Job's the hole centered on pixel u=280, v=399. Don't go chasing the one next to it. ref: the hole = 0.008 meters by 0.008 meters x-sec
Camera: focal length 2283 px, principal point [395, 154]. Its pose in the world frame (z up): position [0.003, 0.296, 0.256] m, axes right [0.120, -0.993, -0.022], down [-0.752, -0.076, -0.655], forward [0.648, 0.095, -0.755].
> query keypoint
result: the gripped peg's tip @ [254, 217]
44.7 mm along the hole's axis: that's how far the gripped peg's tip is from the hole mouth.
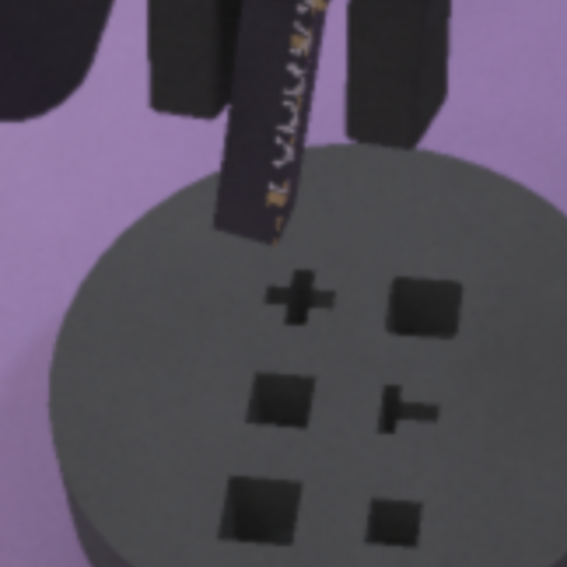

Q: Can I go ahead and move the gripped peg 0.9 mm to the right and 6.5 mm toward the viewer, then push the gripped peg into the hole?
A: No. That move goes the wrong way. Swing the gripped peg's top 11° to the left and 8° toward the viewer, pivoting on its leading end. Turn it 8° anticlockwise, as seen from its top. Move the gripped peg 0.9 mm to the right and 6.5 mm away from the viewer. Then push it straight in.
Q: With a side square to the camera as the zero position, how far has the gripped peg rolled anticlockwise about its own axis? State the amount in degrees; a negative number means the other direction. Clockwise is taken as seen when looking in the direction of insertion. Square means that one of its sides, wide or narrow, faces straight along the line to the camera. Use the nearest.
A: -11
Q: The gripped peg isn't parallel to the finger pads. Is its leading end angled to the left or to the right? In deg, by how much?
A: left, 10°
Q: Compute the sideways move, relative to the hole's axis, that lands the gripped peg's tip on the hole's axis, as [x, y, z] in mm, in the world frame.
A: [6.5, 0.7, 0.0]
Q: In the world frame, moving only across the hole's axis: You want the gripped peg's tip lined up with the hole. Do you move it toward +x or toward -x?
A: +x
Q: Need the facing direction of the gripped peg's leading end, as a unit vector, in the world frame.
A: [-0.18, 0.15, -0.97]
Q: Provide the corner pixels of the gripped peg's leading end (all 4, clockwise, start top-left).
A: [232, 188], [295, 206], [276, 247], [212, 228]
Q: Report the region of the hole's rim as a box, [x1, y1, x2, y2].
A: [244, 371, 316, 428]
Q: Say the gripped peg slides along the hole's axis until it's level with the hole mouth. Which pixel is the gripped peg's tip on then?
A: [278, 443]
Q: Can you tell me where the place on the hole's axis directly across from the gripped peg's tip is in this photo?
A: [257, 172]
